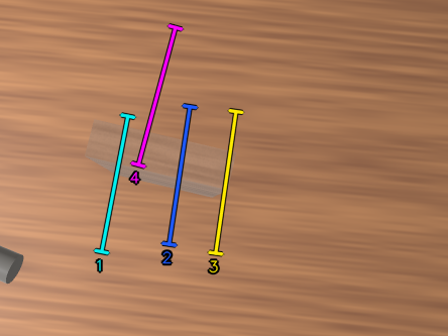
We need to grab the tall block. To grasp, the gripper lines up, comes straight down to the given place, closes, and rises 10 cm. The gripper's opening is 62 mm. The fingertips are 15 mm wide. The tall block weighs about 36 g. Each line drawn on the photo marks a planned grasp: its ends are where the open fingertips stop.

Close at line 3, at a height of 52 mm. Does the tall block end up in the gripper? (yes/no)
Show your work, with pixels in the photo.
Open fingertips: (215, 253) and (236, 111)
Way in: clear.
The fingers overlap it by 23 mm from their tips.
Width at the pads: 15 mm
Once gripped, the pads press on it head-on.
Weight: about 36 g
Center of mass: (164, 165), 26 mm horizontally from the middle of where it's gripped
The pads can hold that.
Answer: yes
